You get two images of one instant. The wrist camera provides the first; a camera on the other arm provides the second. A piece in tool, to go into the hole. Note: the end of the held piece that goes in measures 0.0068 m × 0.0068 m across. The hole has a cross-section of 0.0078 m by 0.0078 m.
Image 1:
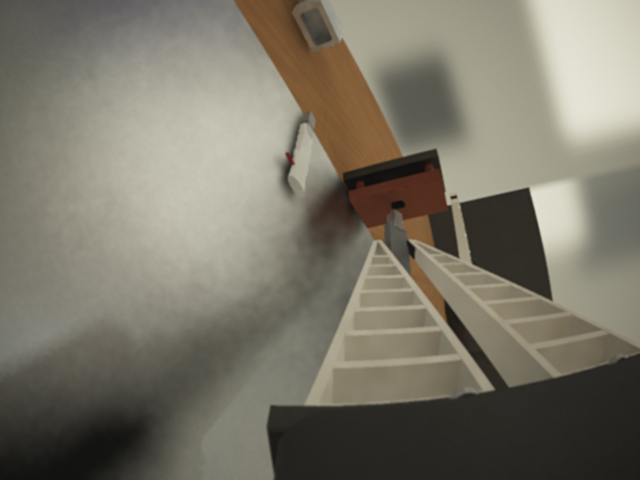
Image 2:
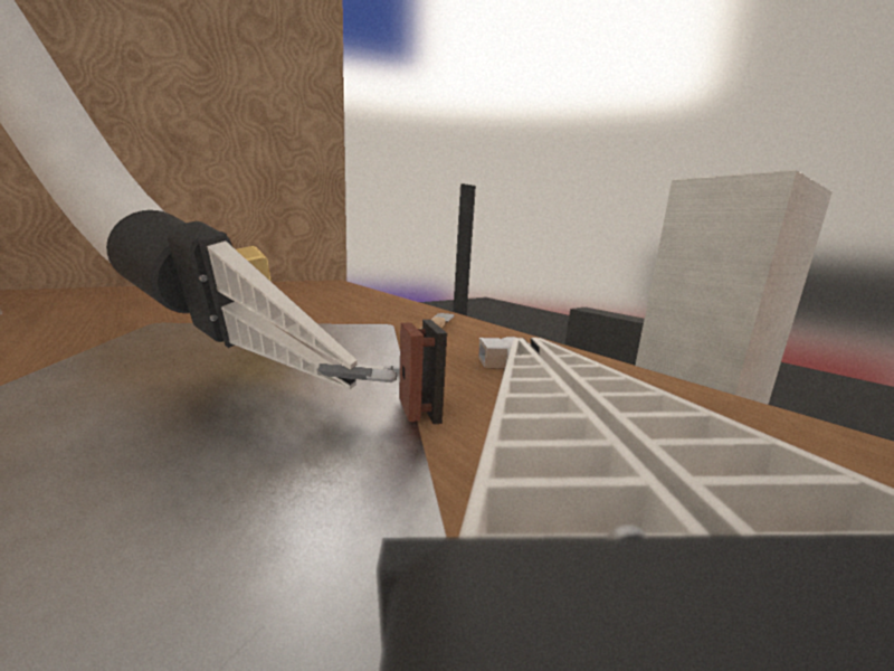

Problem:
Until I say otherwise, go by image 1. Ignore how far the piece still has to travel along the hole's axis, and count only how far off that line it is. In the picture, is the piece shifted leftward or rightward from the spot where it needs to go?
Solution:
It's shifted leftward.

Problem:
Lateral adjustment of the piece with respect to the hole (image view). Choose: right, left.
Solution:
Right

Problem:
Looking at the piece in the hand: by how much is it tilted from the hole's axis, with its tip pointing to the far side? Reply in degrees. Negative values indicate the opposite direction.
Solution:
21.8

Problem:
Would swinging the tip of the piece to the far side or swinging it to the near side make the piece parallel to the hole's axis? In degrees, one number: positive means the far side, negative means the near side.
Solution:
-21.8

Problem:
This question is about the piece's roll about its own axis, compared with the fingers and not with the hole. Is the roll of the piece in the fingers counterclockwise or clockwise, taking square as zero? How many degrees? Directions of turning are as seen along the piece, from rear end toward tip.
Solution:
Unclear from this view: probably between 43.0 deg clockwise and 7.0 deg clockwise. A closer look or another angle would help.
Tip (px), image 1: (394, 212)
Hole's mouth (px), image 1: (397, 205)
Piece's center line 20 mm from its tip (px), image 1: (395, 235)
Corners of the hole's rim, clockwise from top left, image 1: (389, 203), (402, 200), (405, 207), (392, 210)
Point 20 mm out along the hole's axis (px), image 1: (402, 235)
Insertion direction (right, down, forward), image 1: [-0.01, -0.88, 0.48]
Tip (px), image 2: (396, 376)
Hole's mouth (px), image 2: (403, 372)
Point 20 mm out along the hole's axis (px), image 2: (371, 374)
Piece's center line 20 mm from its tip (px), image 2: (364, 373)
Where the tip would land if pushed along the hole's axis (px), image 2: (403, 376)
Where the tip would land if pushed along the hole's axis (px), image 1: (393, 206)
